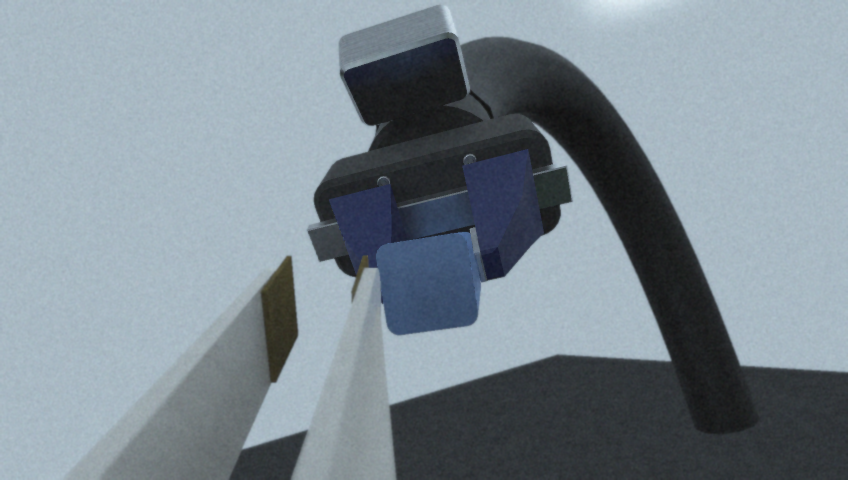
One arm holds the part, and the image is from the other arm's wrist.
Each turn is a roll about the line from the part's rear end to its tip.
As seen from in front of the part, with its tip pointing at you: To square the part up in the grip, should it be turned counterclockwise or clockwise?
Counterclockwise

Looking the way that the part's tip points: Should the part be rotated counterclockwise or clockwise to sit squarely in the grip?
Clockwise
